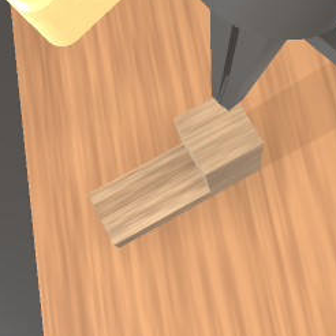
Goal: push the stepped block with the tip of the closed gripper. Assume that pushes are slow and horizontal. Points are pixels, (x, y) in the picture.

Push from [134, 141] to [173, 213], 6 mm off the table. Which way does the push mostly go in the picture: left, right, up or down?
down

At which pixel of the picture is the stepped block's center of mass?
[197, 162]

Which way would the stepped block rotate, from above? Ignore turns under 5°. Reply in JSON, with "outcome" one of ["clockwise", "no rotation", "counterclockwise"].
{"outcome": "counterclockwise"}
